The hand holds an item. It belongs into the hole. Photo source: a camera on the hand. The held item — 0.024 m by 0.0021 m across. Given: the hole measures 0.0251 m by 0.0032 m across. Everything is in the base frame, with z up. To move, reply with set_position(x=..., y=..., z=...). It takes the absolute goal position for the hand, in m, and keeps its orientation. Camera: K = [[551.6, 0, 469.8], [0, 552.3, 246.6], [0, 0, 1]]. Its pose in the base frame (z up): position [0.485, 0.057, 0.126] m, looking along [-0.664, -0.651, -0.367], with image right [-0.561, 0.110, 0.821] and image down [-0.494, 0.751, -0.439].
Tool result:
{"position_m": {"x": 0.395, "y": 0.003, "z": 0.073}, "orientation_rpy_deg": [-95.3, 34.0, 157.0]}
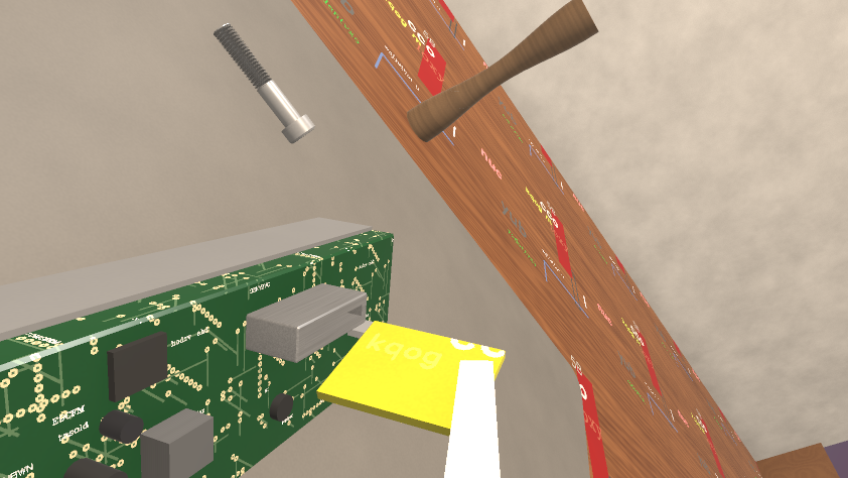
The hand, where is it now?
{"x": 0.395, "y": 0.003, "z": 0.073}
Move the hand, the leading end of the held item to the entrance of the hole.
set_position(x=0.391, y=-0.011, z=0.064)
